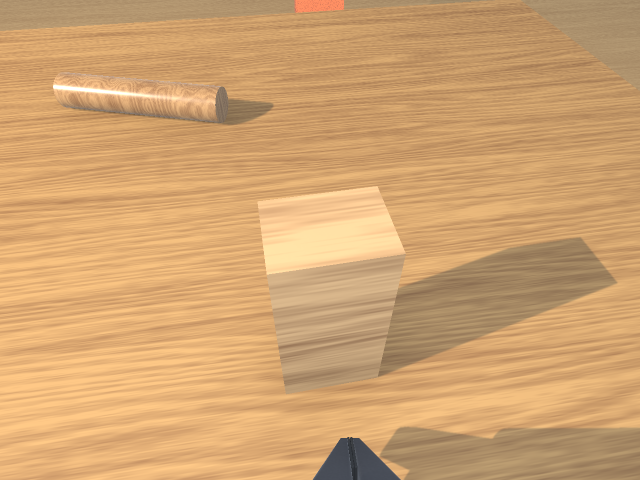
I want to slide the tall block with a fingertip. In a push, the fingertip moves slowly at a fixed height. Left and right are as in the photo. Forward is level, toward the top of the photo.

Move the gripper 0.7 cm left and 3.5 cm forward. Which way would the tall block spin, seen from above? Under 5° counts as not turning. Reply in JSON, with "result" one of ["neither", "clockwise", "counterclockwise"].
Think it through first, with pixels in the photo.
The push goes from [349, 450] to [329, 356].
In the photo, it goes mostly up.
The center of mass is at [326, 302]. Projected to the push's height, it's at [325, 339].
The push's line passes through the center of mass.
Pushing up, through the center of mass, slides it with almost no turn.
Answer: {"result": "neither"}
